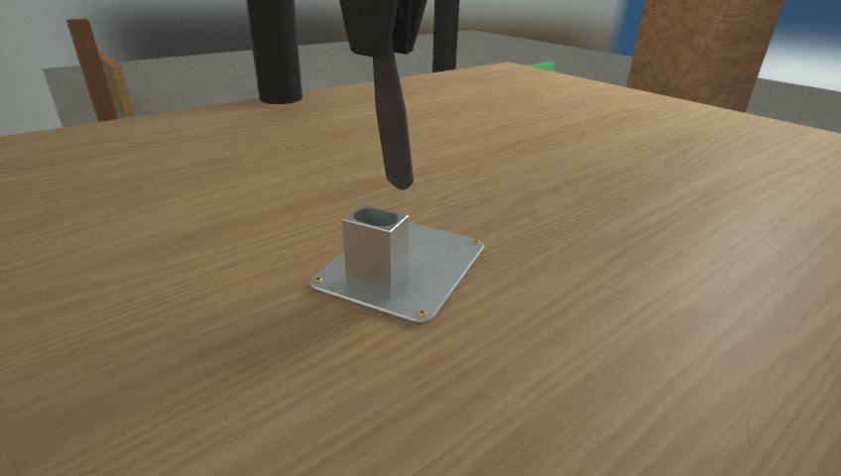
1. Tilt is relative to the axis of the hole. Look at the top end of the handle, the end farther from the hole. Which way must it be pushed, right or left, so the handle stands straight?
Right

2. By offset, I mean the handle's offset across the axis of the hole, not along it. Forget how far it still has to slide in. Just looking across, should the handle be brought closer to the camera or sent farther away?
closer

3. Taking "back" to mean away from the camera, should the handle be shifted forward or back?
forward

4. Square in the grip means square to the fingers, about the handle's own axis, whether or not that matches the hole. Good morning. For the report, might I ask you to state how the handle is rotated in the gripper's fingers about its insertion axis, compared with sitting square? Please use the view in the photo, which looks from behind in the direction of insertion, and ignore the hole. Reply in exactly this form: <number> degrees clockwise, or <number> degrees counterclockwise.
18 degrees clockwise

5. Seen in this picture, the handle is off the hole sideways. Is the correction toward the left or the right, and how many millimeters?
Toward the left, 12.7 mm

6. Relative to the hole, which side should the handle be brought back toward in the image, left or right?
Left

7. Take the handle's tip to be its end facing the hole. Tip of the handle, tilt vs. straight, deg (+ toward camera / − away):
-11°

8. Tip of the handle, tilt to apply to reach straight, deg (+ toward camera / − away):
11°

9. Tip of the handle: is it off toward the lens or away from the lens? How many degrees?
Away from the lens, 11°

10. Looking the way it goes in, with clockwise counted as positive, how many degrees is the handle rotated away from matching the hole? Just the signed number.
+21
